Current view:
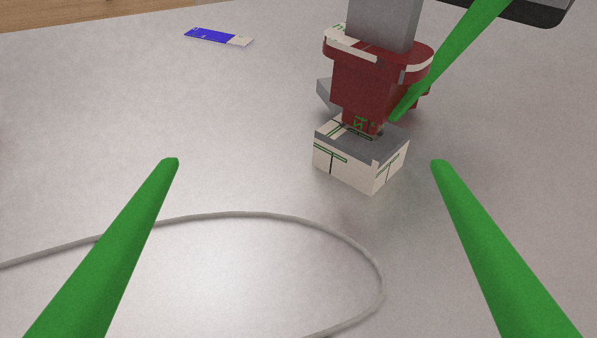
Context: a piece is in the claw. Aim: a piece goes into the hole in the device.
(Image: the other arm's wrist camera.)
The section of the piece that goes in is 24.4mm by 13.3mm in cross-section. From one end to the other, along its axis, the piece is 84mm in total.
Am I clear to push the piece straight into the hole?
Yes. It's lined up and straight, so guide it straight in.
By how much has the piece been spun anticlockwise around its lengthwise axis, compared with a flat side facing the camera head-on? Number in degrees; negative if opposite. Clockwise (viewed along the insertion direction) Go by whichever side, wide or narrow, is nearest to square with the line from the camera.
-27
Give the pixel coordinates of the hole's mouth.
[361, 127]
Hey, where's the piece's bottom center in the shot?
[361, 124]
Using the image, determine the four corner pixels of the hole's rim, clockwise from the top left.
[338, 124], [350, 115], [384, 131], [372, 141]
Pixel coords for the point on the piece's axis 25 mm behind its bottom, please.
[368, 87]
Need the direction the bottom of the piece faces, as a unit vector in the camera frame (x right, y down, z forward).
[-0.05, 0.75, 0.65]
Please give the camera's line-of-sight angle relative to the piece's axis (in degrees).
57
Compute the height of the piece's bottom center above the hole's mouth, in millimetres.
3
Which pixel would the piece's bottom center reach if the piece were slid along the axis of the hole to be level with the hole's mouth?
[361, 127]
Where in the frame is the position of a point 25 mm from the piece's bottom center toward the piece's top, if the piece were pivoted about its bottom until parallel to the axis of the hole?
[368, 87]
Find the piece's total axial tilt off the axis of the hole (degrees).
0
